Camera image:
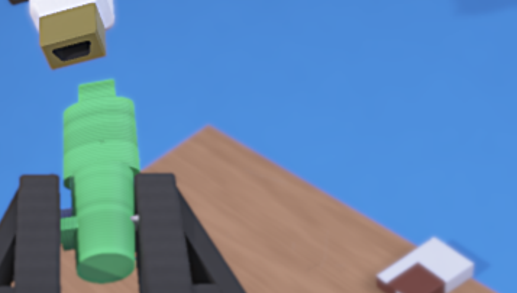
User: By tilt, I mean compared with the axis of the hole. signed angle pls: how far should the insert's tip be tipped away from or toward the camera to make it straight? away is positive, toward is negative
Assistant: -9°
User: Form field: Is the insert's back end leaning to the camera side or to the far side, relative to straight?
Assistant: The back end leans 9° to the camera side.
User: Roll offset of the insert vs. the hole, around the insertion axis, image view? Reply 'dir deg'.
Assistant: cw 7
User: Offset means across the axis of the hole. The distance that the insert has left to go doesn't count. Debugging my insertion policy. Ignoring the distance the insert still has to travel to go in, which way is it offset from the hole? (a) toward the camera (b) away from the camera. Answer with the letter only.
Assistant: b
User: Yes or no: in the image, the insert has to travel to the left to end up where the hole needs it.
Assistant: Yes
